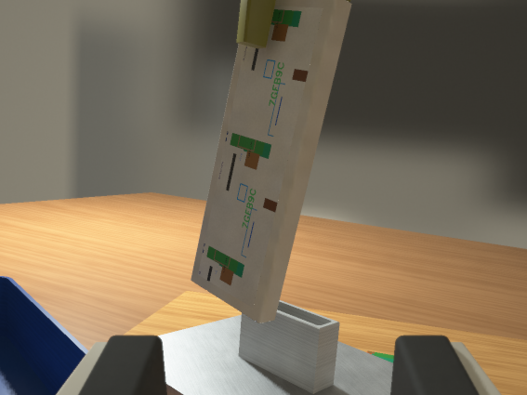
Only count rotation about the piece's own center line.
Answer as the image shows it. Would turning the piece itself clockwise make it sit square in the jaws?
Yes
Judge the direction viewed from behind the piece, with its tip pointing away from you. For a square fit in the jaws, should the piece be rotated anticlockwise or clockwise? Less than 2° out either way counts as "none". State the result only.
Clockwise
